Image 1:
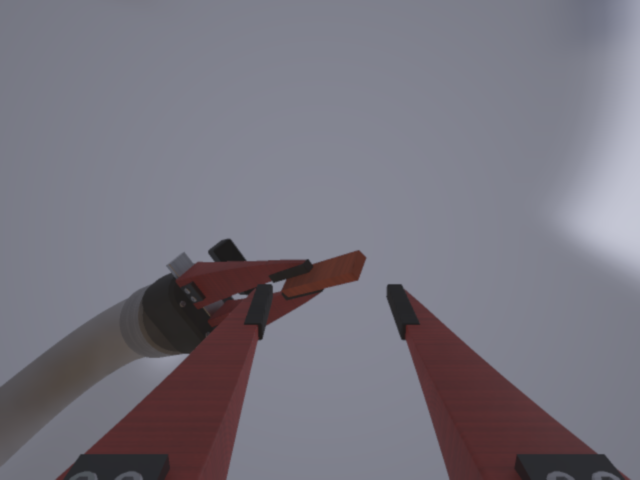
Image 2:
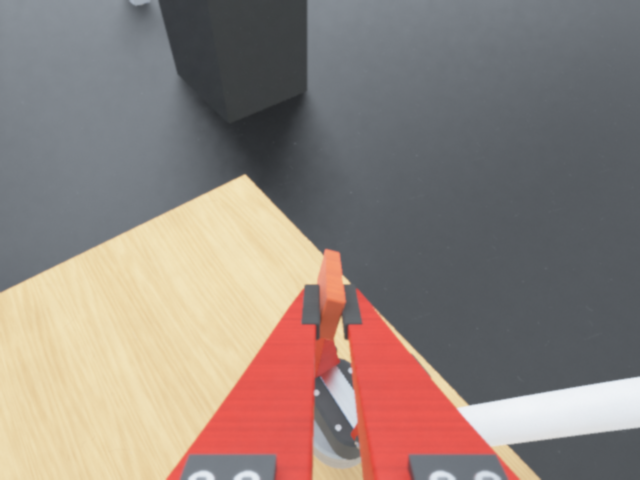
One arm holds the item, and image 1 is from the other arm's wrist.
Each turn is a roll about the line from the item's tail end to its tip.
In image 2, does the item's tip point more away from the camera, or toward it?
away
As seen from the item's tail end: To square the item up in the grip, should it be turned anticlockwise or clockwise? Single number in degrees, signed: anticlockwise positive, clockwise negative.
15
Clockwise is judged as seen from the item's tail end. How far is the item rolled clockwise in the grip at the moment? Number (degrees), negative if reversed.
15
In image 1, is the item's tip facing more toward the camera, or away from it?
toward
